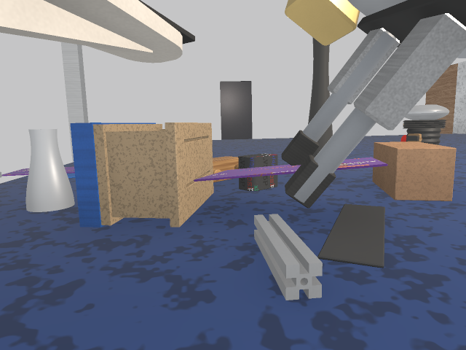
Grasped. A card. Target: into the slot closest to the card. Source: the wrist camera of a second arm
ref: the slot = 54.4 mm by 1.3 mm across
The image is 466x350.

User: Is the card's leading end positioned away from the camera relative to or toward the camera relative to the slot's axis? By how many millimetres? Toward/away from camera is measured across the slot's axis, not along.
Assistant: Hard to tell from this view: probably between 9.0 mm toward and 1.0 mm away. I'd look again from closer, or from another side.
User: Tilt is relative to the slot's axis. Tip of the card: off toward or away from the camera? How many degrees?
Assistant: Away, 8°
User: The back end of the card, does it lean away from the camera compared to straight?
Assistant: No
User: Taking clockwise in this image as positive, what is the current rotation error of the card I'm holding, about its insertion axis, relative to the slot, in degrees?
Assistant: +3°
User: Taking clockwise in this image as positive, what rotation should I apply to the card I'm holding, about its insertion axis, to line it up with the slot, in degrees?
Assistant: -3°
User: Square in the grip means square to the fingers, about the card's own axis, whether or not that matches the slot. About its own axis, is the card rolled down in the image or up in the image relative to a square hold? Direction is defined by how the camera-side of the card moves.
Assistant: up
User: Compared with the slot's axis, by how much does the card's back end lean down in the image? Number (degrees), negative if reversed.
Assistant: -5
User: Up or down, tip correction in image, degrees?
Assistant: Up 5°
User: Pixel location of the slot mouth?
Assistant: (200, 177)
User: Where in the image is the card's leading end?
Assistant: (212, 175)
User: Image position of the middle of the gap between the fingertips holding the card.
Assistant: (292, 177)
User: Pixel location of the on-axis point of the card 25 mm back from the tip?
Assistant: (256, 171)
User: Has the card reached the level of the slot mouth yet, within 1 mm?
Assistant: no
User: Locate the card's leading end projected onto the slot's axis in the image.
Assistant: (213, 177)
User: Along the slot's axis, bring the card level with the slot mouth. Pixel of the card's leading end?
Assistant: (198, 175)
